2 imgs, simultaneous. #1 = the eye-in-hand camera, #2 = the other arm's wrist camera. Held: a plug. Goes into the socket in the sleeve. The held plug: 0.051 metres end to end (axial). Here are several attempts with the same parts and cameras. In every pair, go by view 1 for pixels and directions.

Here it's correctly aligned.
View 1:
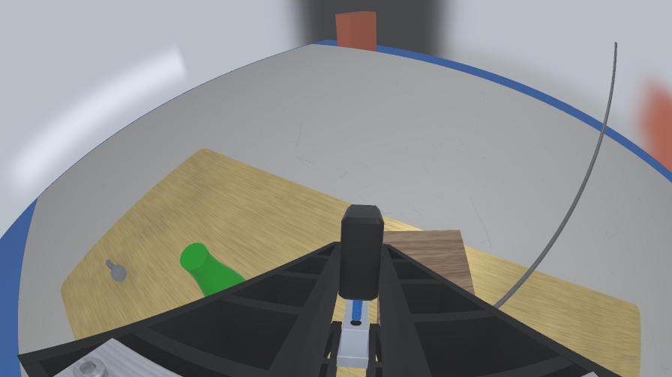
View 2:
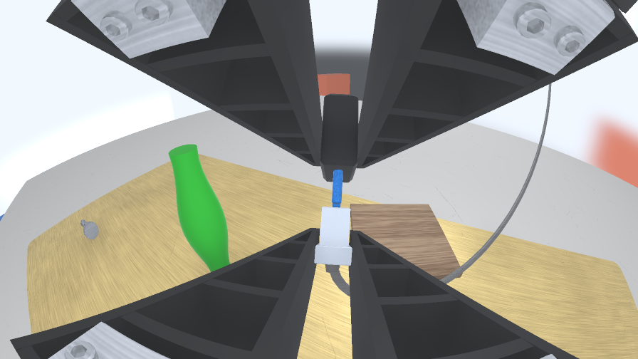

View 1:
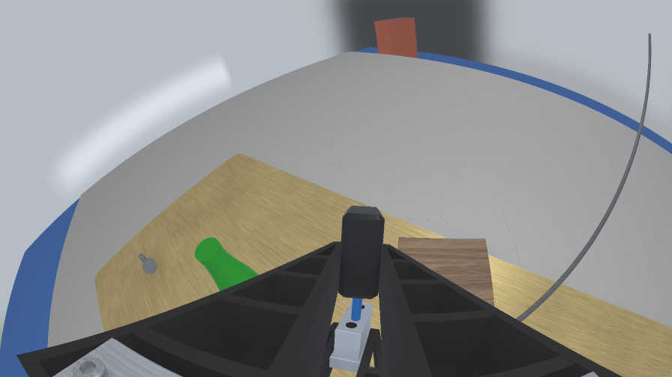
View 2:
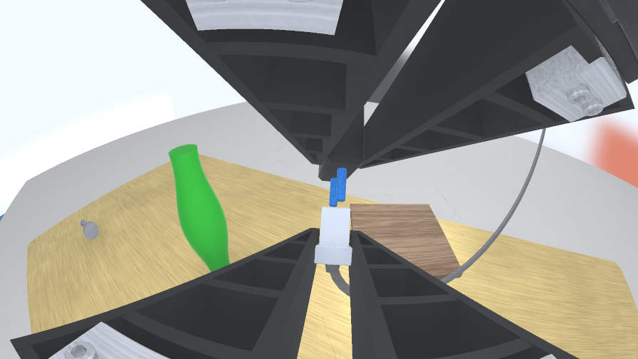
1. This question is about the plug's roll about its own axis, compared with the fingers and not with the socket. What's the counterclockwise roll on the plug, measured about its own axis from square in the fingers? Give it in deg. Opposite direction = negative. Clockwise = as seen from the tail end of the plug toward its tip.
0
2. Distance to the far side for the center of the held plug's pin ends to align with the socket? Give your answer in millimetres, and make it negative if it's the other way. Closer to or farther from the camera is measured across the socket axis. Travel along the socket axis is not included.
0
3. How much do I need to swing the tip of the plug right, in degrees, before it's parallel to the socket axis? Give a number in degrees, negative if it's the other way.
0
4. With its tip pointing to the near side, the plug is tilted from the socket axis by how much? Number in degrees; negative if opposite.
2
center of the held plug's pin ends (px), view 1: (356, 310)

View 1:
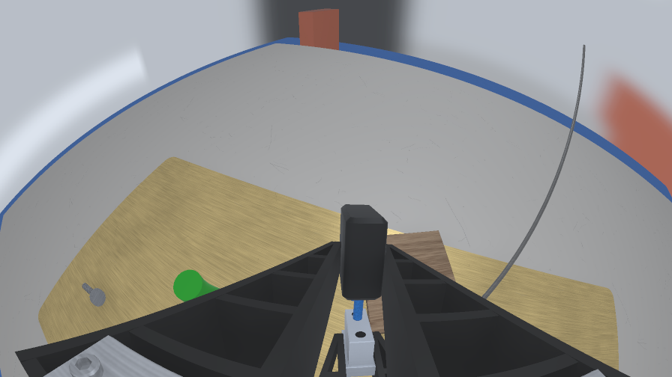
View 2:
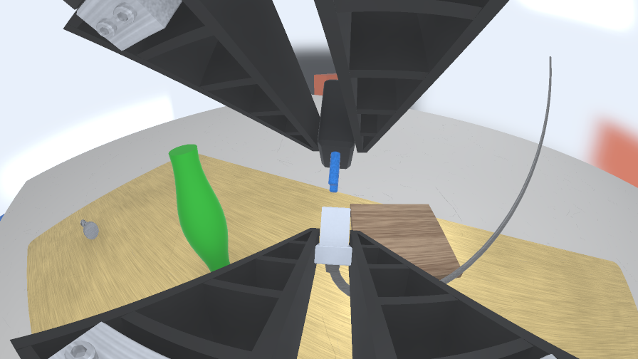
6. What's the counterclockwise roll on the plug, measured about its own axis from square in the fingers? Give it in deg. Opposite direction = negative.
8
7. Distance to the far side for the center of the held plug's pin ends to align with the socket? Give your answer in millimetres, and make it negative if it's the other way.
1
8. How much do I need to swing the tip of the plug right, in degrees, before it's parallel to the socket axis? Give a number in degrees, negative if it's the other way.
2
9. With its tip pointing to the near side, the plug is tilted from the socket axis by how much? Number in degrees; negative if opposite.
1
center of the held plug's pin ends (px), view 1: (355, 308)

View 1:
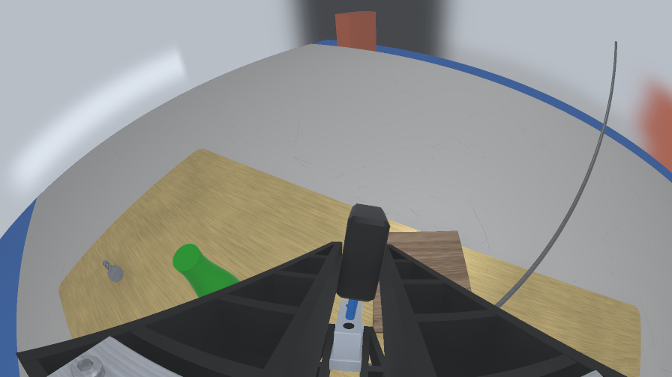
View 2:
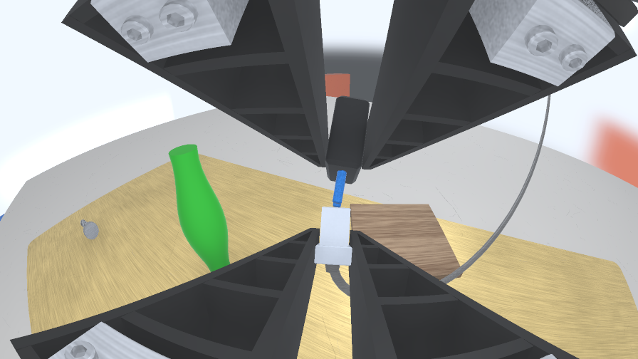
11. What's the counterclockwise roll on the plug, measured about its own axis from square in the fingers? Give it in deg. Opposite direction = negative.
0
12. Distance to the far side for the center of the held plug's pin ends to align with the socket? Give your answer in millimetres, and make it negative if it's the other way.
-3
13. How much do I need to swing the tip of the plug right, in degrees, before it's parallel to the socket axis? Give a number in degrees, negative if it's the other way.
7
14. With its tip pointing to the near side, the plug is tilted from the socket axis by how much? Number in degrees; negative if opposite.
0
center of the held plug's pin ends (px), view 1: (350, 308)
